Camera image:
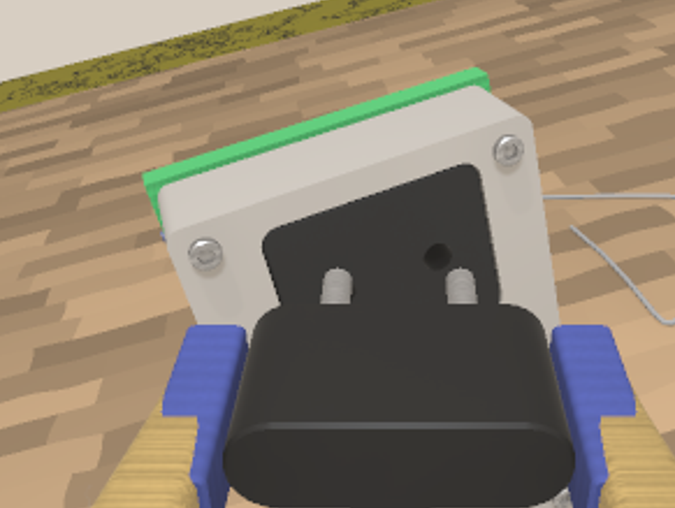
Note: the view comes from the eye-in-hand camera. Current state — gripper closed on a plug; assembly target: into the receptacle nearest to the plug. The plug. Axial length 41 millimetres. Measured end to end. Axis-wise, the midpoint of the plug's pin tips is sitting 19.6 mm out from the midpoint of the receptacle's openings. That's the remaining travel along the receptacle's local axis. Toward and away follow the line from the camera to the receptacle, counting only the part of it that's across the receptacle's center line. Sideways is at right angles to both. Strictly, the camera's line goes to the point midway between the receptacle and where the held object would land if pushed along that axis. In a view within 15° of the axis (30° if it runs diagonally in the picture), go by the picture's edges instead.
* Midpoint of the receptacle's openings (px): [390, 274]
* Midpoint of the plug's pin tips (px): [398, 278]
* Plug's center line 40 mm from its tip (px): [398, 464]
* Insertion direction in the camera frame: [-0.31, -0.43, 0.85]
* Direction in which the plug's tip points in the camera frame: [0.00, -0.52, 0.86]
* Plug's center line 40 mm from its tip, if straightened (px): [506, 433]
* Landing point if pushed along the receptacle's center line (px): [364, 228]
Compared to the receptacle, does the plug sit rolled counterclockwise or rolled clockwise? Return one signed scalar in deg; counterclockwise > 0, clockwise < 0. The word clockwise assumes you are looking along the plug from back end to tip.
-12
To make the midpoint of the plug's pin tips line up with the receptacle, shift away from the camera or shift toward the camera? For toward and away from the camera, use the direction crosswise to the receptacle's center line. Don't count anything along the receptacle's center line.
Away
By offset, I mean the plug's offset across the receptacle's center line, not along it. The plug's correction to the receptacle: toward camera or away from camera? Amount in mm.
Away from camera, 11 mm.
